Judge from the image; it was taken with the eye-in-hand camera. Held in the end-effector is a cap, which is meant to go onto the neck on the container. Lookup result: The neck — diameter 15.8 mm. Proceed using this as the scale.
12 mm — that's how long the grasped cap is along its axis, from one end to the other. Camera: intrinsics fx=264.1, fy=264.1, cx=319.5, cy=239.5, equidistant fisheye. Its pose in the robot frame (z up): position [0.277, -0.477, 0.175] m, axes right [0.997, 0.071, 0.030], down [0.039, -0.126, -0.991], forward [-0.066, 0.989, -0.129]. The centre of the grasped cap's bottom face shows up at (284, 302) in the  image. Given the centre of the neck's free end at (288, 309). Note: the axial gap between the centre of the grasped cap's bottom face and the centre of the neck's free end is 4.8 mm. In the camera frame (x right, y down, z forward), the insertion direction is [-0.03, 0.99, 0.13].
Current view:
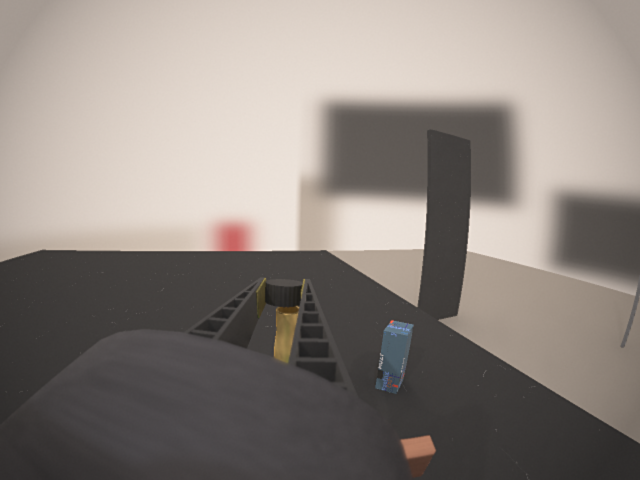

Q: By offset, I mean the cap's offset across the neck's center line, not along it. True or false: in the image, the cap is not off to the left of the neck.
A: False
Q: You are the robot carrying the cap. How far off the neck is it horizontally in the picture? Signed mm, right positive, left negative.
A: -2.8 mm
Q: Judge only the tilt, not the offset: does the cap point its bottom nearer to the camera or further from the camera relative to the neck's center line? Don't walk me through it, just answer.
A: nearer
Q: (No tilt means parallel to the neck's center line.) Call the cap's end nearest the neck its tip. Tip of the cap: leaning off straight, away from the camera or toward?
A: Toward
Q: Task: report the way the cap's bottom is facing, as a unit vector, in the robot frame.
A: [-0.02, -0.11, -0.99]
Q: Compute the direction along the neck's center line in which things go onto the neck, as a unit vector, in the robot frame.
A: [0.00, 0.00, -1.00]
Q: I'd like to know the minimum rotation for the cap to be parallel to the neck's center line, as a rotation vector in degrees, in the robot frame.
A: [7, -1, 0]
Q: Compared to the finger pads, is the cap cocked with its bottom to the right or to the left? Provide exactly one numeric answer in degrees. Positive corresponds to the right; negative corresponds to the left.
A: -2
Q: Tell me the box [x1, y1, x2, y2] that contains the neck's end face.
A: [275, 304, 301, 314]
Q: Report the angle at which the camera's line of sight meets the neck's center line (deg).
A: 67 degrees
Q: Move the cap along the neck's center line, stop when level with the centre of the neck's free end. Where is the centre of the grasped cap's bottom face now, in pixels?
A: (284, 309)
